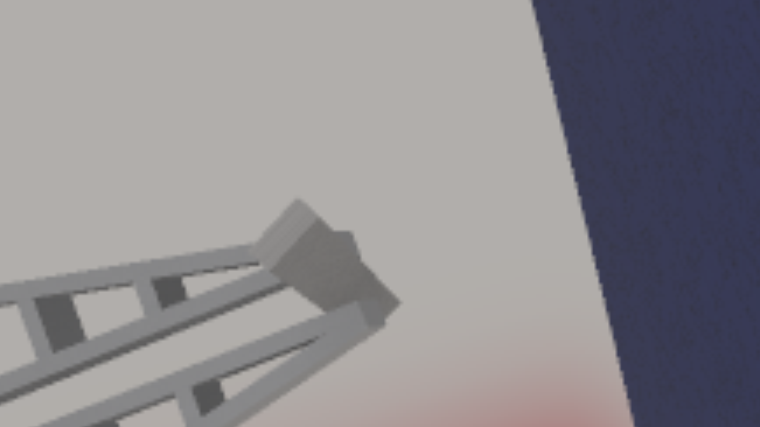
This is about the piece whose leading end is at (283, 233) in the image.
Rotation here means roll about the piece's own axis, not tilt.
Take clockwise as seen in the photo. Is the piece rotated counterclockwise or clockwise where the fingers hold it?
Counterclockwise
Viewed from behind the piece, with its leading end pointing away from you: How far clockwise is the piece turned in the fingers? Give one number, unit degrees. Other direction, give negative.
26.7
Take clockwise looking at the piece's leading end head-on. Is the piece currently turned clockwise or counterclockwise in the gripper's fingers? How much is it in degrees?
Counterclockwise, 26.7°
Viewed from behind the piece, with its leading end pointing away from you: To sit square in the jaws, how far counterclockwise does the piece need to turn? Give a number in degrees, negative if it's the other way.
26.7
